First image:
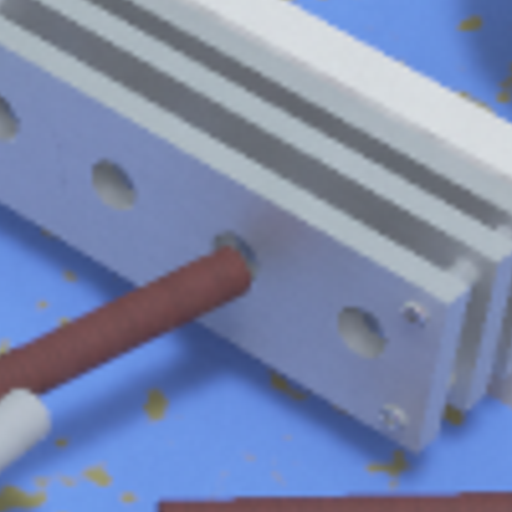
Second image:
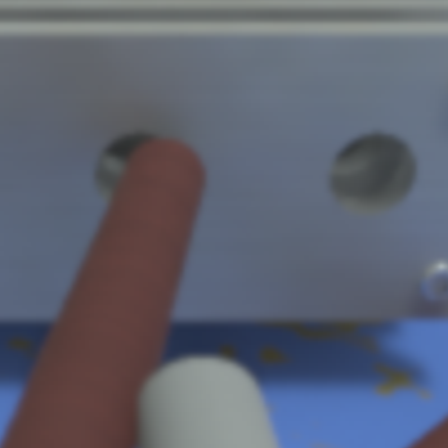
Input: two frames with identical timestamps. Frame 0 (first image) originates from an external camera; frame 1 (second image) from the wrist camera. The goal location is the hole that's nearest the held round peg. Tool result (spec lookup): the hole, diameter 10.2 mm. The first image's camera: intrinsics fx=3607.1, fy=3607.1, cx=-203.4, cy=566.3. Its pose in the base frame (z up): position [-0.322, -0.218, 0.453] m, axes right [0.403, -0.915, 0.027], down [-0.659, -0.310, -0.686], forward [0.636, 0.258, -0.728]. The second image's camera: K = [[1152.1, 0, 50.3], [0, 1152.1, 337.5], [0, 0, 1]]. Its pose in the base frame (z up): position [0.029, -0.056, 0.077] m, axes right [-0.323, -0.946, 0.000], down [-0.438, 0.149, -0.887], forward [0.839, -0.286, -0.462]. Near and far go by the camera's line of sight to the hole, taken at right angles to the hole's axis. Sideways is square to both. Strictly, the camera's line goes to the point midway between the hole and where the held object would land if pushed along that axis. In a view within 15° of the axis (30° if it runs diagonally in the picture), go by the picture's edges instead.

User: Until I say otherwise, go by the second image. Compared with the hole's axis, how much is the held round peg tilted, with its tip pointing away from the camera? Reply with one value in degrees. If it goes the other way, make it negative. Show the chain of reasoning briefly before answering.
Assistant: Tip at (165, 177)
50 mm back along its center line: (88, 393)
If it were straight, that would be at (223, 401)
The difference has a component of 30.2 px nearer to the camera
At about 11.33 px/mm, that's 30.2 / 11.33 = 2.7 mm
Its rear end leans asin(2.7 / 50) = 3° that way, so its tip points further from the camera
Final answer: 3
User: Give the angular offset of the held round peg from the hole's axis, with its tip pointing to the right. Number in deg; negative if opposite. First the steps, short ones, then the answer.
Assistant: Tip at (165, 177)
50 mm back along its center line: (88, 393)
If it were straight, that would be at (223, 401)
The difference has a component of 128.9 px to the left
At about 13.19 px/mm, that's 128.9 / 13.19 = 9.8 mm
Its rear end leans asin(9.8 / 50) = 11° that way, so its tip points to the right
Final answer: 11
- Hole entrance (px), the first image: (234, 257)
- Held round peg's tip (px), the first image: (233, 271)
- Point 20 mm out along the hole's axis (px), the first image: (164, 312)
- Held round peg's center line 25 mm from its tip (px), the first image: (122, 325)
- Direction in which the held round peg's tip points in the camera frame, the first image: [0.81, -0.41, 0.42]
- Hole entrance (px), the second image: (138, 174)
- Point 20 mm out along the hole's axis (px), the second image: (151, 240)
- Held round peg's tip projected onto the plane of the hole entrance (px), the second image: (161, 165)
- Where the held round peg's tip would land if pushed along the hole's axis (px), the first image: (248, 259)
